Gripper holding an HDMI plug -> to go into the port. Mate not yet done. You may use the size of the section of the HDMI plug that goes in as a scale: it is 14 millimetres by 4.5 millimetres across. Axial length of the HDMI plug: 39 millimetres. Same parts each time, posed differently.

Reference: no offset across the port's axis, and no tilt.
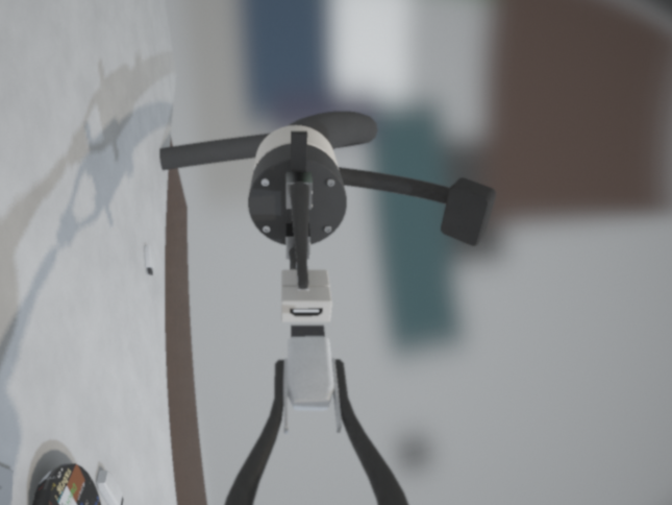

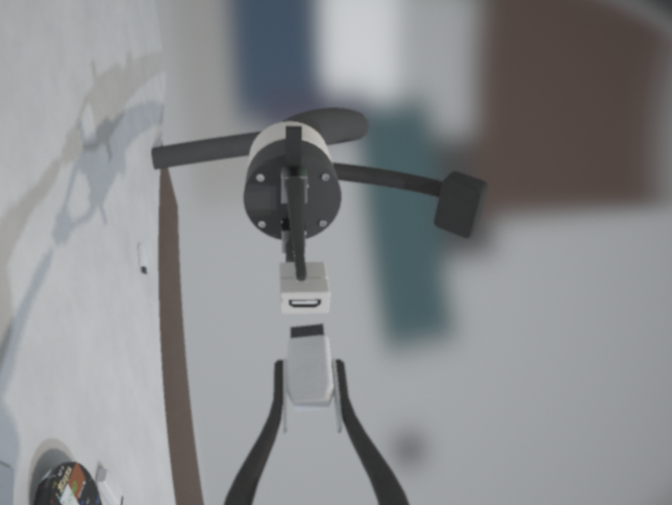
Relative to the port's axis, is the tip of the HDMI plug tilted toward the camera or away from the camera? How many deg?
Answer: 0.3 degrees away
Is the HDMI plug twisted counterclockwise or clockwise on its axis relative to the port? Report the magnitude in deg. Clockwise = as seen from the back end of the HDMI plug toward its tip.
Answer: 8.2 degrees counterclockwise
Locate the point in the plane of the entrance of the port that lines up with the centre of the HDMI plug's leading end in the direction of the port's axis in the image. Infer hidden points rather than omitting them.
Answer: [305, 306]

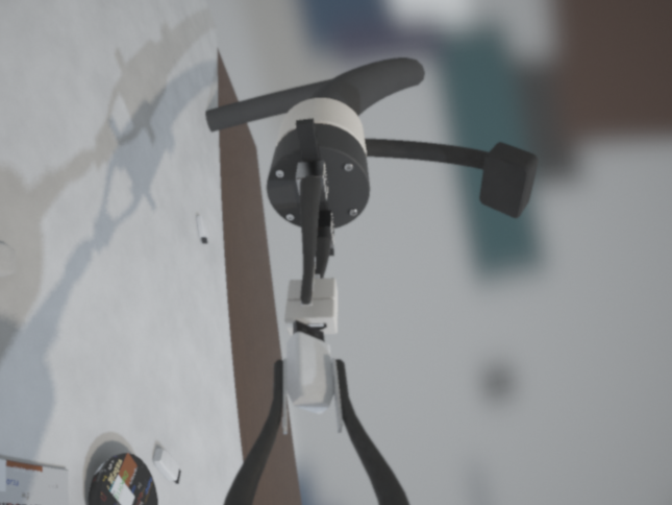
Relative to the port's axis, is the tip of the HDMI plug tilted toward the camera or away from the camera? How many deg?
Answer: 10.3 degrees away
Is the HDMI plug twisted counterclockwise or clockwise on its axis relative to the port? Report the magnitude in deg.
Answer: 41.4 degrees clockwise
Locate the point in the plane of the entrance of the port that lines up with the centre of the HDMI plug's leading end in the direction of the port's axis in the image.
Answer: [307, 319]

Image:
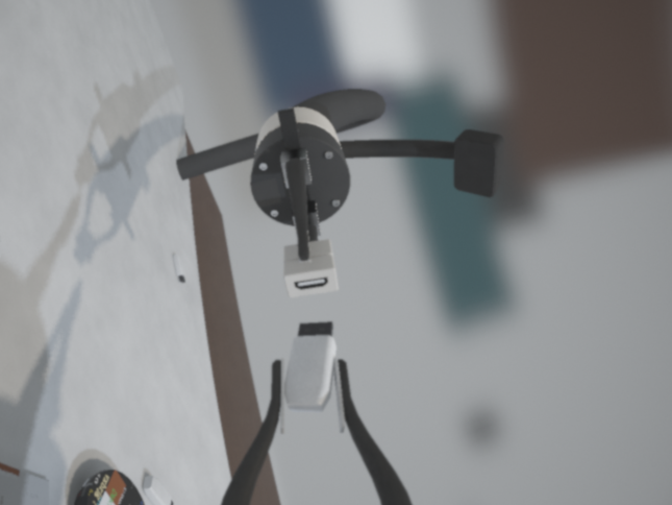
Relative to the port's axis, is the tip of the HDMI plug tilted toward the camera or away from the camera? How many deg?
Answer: 5.4 degrees toward
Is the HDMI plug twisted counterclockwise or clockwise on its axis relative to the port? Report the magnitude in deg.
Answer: 4.1 degrees counterclockwise
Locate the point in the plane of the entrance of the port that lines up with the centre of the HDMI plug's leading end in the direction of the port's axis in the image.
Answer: [315, 302]

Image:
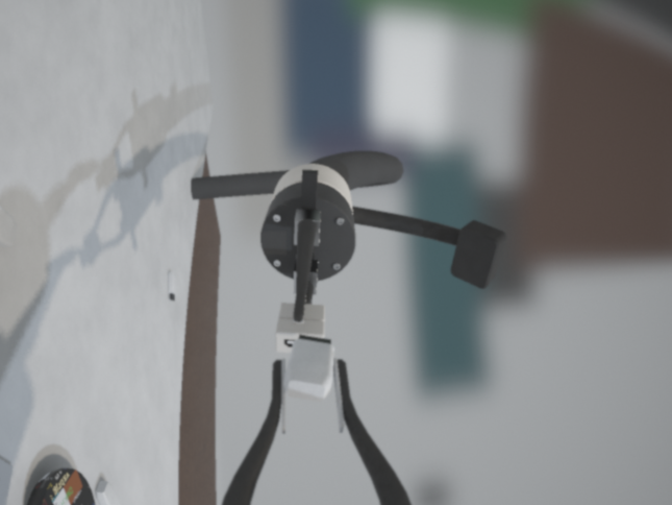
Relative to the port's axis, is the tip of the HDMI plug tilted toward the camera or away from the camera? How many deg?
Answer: 14.8 degrees away
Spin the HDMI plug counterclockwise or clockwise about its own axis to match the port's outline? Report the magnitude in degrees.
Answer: 4.7 degrees counterclockwise
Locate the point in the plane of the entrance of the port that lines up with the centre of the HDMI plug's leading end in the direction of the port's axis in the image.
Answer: [315, 330]

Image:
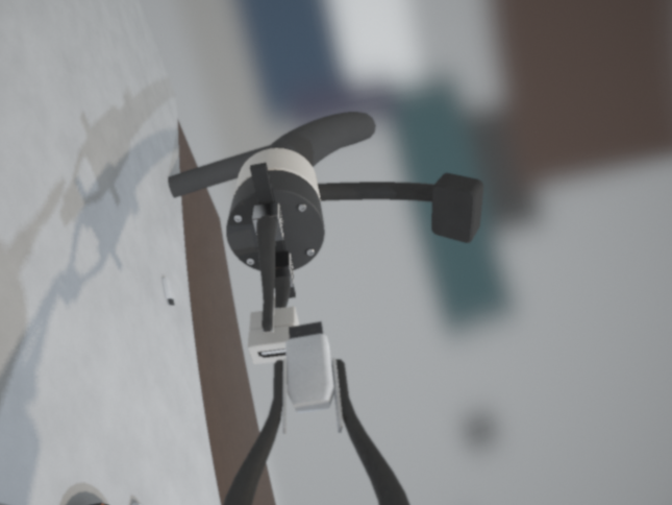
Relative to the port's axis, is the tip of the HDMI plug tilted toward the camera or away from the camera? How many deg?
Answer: 2.5 degrees toward
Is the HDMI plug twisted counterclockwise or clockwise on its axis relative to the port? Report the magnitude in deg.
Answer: 2.6 degrees counterclockwise
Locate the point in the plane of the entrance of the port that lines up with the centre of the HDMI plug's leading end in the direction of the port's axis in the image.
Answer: [305, 326]

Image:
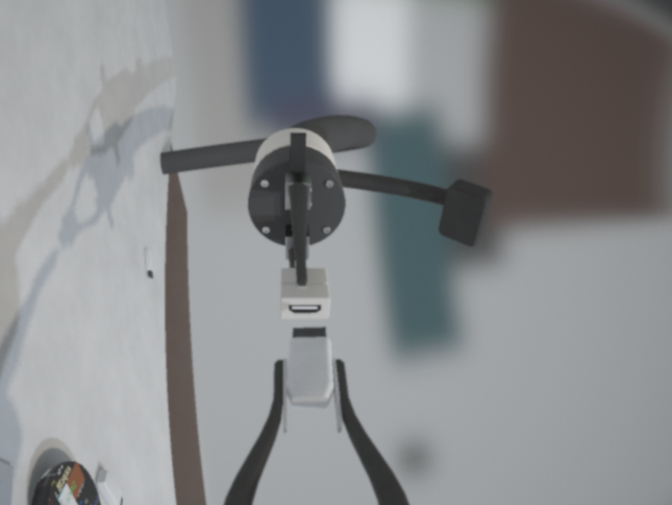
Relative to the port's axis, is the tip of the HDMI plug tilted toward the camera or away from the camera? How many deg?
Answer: 3.3 degrees away
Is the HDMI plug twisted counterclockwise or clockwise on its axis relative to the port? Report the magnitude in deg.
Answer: 3.7 degrees counterclockwise
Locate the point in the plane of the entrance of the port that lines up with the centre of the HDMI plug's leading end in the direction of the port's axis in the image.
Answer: [308, 310]
